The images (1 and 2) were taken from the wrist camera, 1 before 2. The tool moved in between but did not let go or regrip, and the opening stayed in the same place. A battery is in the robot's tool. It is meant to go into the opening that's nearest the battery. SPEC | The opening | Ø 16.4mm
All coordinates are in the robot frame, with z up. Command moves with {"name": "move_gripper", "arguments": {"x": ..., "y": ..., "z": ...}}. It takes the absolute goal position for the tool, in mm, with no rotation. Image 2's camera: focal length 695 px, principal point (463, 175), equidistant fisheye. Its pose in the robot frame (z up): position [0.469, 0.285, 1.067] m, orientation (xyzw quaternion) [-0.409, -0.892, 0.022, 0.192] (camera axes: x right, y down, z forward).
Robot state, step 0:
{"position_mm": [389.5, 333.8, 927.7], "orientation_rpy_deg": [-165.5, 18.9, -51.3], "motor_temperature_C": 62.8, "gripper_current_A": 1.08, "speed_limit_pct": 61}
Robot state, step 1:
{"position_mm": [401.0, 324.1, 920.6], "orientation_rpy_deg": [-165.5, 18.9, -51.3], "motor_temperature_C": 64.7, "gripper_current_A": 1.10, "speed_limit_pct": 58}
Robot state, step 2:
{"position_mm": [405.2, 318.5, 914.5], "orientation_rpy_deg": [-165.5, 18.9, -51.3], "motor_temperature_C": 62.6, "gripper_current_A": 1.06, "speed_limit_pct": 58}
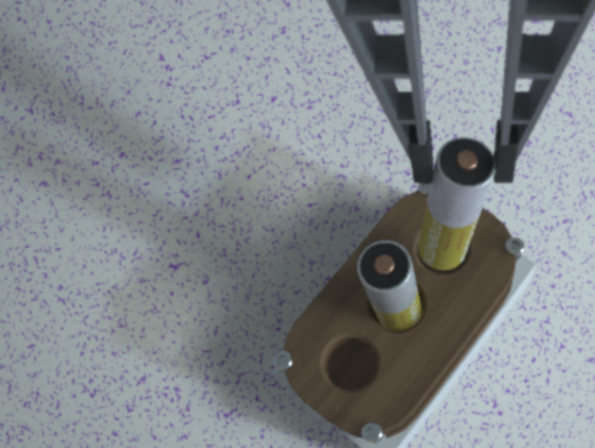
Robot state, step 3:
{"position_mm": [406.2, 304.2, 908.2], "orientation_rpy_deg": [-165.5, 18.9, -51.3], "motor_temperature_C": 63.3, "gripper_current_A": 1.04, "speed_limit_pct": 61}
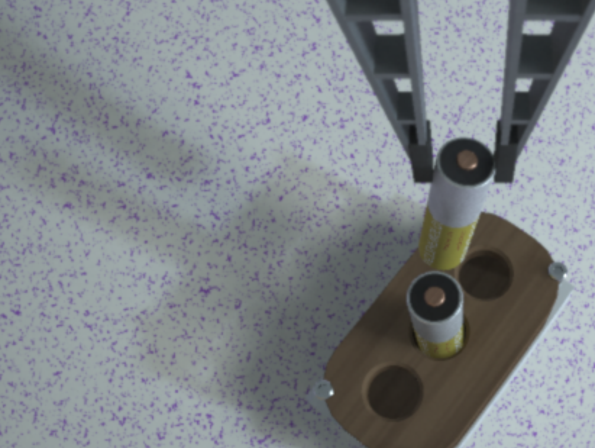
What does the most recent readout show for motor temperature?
63.3 C
